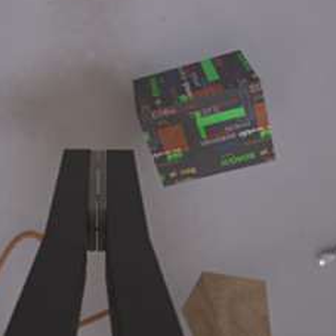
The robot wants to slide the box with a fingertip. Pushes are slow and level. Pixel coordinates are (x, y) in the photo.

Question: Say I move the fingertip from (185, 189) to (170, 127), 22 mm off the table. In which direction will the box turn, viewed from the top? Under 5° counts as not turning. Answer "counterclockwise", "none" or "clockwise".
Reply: clockwise
